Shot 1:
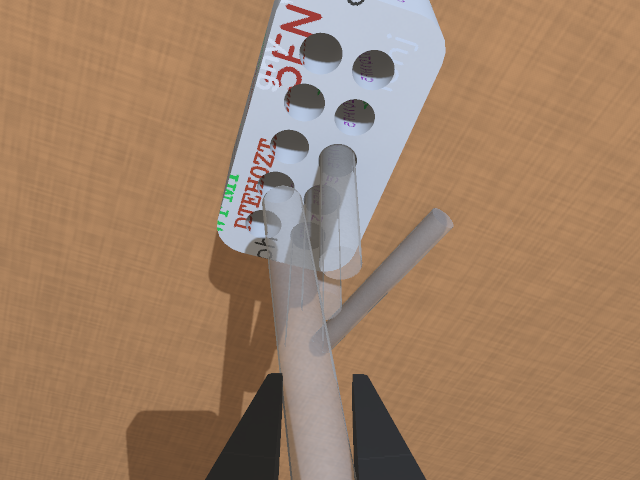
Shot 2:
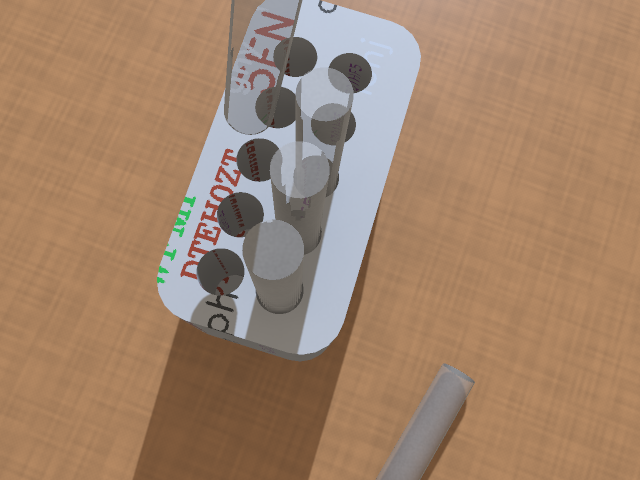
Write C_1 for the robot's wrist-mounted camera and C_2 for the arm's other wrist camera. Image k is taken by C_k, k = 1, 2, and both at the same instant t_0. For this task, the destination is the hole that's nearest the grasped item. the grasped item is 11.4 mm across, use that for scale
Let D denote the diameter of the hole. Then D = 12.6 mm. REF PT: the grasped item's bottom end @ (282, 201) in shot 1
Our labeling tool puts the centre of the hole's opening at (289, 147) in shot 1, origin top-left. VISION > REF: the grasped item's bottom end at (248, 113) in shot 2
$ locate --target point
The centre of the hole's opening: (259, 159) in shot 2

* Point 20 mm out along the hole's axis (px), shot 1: (286, 181)
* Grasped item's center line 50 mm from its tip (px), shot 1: (300, 324)
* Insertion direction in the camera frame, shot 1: [0.01, -0.62, 0.79]
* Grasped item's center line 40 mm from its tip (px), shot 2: (264, 12)
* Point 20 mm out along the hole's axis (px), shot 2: (255, 131)
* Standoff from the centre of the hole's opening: 31 mm
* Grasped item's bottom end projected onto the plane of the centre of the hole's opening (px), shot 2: (256, 159)
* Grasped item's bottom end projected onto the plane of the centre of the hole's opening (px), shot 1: (287, 146)
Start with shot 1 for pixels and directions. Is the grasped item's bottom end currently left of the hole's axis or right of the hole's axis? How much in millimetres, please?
Left, 1 mm
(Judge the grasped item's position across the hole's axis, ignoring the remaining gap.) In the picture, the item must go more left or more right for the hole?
More right
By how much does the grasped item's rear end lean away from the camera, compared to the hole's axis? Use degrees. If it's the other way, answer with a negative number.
-2
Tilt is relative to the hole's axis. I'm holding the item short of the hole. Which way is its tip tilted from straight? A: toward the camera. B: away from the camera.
B
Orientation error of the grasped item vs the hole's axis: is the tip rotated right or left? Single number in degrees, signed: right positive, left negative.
-8
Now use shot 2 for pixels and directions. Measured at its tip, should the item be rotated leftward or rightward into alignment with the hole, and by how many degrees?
Rightward, 8°
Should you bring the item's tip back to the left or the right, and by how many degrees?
The right, 8°
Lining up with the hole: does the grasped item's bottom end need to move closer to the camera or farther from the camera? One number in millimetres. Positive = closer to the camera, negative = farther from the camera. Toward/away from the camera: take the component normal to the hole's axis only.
0
